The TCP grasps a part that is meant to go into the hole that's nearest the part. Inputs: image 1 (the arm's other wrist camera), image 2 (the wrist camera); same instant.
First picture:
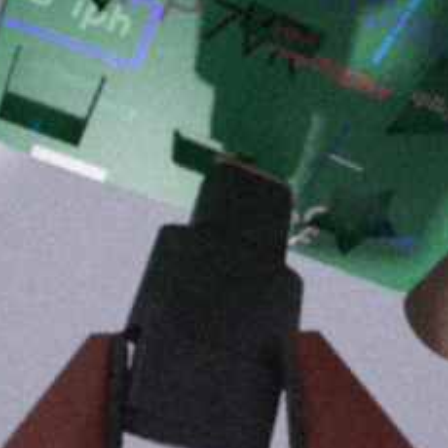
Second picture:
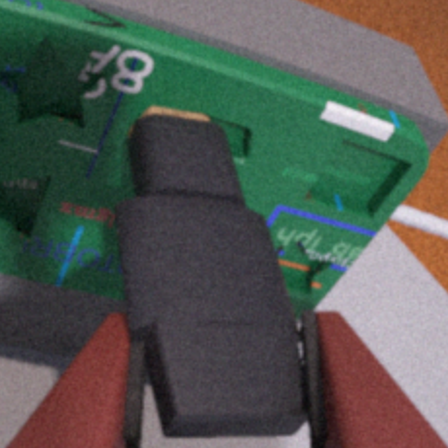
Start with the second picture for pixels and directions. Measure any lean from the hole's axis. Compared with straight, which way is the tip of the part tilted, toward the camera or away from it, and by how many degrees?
Toward the camera, 3°
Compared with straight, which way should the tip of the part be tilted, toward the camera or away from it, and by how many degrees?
Away from the camera, 3°
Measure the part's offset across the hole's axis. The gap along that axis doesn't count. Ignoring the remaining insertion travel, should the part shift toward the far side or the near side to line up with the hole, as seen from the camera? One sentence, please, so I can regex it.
It should shift toward the far side.
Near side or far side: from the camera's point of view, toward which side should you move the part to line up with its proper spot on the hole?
Far side
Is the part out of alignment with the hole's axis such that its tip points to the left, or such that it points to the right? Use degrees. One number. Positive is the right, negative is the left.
-6
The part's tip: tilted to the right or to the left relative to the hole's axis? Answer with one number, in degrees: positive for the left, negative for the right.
+6
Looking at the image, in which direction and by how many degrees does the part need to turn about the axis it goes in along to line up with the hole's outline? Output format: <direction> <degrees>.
clockwise 4
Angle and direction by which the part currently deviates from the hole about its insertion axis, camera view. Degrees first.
4° counterclockwise
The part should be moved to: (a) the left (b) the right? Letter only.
b
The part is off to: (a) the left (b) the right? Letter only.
a
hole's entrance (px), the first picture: (209, 159)
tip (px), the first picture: (248, 181)
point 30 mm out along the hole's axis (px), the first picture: (203, 240)
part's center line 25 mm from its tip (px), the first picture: (235, 244)
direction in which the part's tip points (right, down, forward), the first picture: [0.18, -0.65, 0.74]
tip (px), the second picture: (173, 124)
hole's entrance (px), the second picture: (214, 136)
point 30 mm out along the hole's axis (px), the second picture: (223, 224)
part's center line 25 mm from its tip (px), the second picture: (189, 199)
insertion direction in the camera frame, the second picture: [-0.06, -0.74, 0.67]
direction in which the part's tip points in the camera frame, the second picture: [-0.18, -0.76, 0.62]
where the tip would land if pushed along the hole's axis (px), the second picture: (173, 120)
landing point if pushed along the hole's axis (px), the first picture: (248, 178)
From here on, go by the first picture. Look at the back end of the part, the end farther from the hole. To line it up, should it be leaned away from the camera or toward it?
Away
